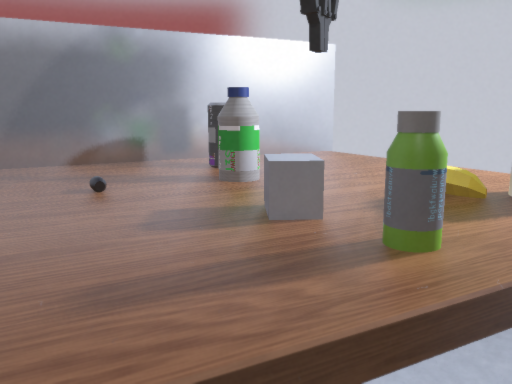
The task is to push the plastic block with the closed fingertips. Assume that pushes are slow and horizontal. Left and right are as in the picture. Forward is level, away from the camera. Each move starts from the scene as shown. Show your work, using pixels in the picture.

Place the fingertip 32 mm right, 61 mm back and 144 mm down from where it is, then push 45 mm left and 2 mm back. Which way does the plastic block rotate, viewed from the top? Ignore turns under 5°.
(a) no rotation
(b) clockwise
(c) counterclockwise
Center of mass: [291, 184]
Path: [359, 208] to [310, 209]
Looking along the push, its line passes 28 mm left of the center of mass.
Pushing on the left turns it clockwise.
Answer: b

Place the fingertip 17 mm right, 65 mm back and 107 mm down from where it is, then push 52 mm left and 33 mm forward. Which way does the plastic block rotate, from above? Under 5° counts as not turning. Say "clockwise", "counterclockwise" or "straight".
Center of mass: [291, 184]
Path: [345, 167] to [284, 163]
Looking along the push, its line passes 1 mm left of the center of mass.
The fingertip meets that side 35° from head-on, so it slides along it, and the force ends up left of the center of mass.
That turns it clockwise.
Answer: clockwise

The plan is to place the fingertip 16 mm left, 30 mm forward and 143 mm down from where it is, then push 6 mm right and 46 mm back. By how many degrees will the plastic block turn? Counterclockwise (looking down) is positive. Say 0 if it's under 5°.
Center of mass: [291, 184]
Path: [297, 189] to [307, 196]
Looking along the push, its line passes 20 mm left of the center of mass.
Pushing on the left turns it clockwise.
Answer: -21

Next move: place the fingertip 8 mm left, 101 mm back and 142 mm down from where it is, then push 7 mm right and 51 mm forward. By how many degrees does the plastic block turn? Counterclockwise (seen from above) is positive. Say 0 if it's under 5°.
Center of mass: [291, 184]
Path: [323, 216] to [322, 203]
Looking along the push, its line passes 29 mm right of the center of mass.
Pushing on the right turns it counterclockwise.
Answer: 43

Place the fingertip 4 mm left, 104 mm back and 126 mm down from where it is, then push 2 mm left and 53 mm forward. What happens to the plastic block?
Center of mass: [291, 184]
Path: [328, 197] to [316, 186]
Looking along the push, its line passes 21 mm right of the center of mass.
Pushing on the right turns it counterclockwise.
Answer: It slides, and turns counterclockwise by about 30° (seen from above).
